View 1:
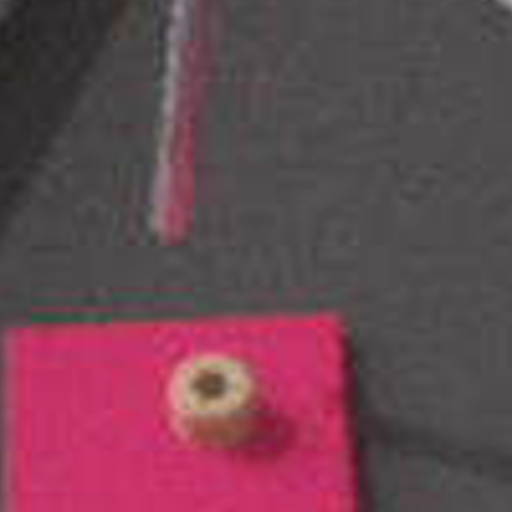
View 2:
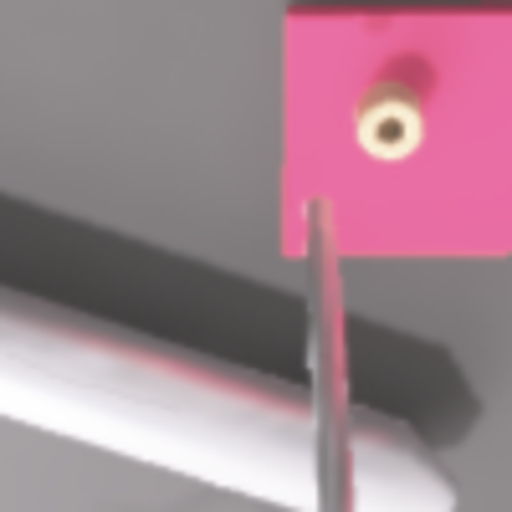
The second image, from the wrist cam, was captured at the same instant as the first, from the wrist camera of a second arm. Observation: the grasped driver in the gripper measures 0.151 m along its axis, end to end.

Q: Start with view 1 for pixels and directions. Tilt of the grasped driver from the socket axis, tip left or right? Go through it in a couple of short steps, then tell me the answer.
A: Tip at [170, 227]
20 mm back along its center line: [188, 67]
If it were straight, that would be at [161, 72]
The difference has a component of 26.8 px right
At about 11.84 px/mm, that's 26.8 / 11.84 = 2.3 mm
Its tail end leans asin(2.3 / 20) = 7° that way, so its tip points left
=> Left

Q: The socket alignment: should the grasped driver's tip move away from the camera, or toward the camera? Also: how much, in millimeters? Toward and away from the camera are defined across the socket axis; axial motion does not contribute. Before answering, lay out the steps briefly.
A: View 1: tip at [170, 227], socket at [212, 384]
View 2: tip at [319, 207], socket at [391, 131]
Let g be the gap along the axis, d the offset away from view 1's camera, and s the offset to the right in view 1
s ≈ -3.1 mm
In view 1 it looks 14.1 mm out along the axis: 0.62 g + 0.79 d + 0.01 s = 14.1
In view 2 it looks -9.2 mm across the axis (right is positive): -0.98 d + 0.18 s = -9.2
Solving: g = 11.6 mm, d = 8.8 mm
=> 8.8 mm toward

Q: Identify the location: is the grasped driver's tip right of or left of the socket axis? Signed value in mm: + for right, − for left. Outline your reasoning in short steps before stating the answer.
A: Tip at [170, 227], socket at [212, 384]
Gap along the axis ≈ 11.8 mm
Pushed straight in, it lands at [174, 311]
Its miss has a component of 33.8 px left
Scale that way ≈ 10.98 px/mm
Offset = 33.8 / 10.98 = 3.1 mm
=> -3.1

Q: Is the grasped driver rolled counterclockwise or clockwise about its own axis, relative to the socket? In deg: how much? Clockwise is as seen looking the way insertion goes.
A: Can't tell exactly from this view: probably between 20 deg clockwise and 21 deg counterclockwise. A closer look or another angle would help.
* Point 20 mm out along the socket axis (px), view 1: [206, 240]
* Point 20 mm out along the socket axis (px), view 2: [406, 218]
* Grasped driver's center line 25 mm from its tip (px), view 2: [324, 304]
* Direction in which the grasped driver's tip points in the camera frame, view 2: [0.00, -0.46, 0.89]
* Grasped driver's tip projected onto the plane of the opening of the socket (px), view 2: [313, 156]
